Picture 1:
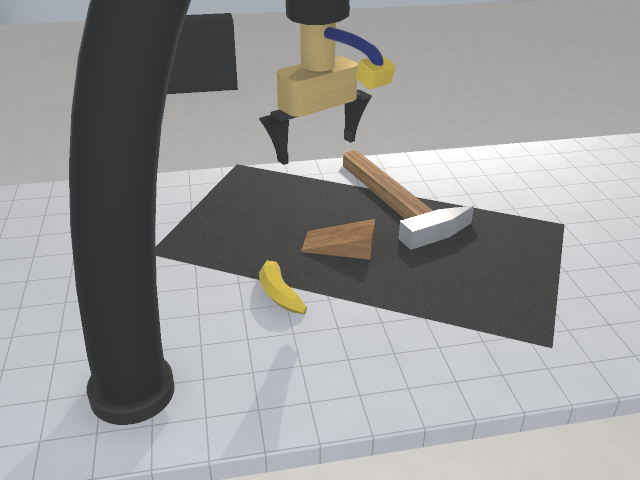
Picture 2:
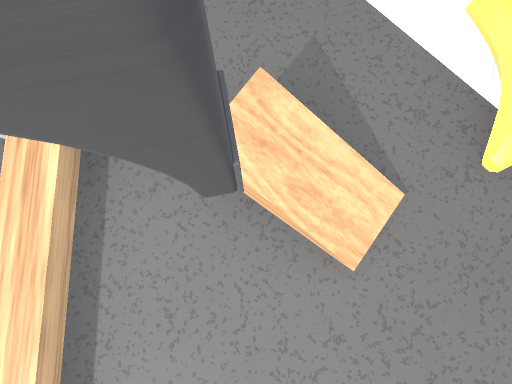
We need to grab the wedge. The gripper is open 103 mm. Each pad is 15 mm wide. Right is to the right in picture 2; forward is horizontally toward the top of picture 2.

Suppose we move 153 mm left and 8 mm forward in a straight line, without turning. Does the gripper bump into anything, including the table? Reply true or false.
false
